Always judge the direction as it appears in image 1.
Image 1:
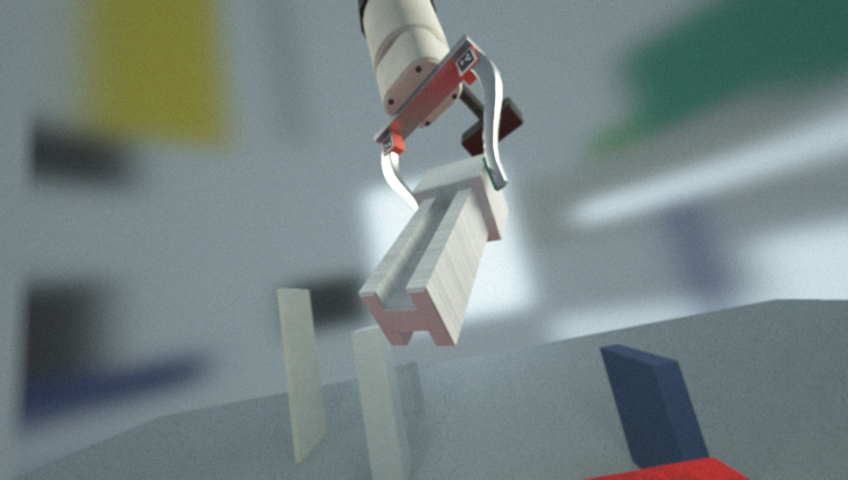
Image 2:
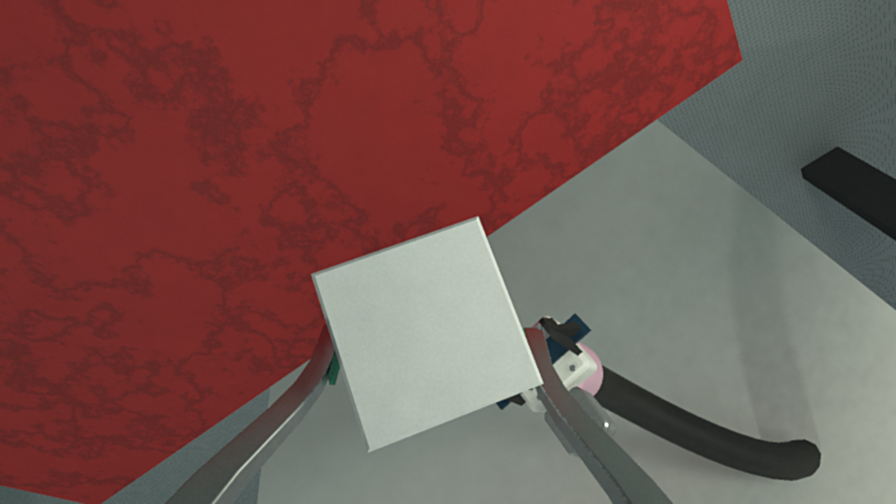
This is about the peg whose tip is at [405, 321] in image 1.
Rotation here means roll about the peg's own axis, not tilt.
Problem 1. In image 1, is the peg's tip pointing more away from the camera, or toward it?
Toward

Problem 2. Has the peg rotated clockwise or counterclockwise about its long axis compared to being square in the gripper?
Clockwise
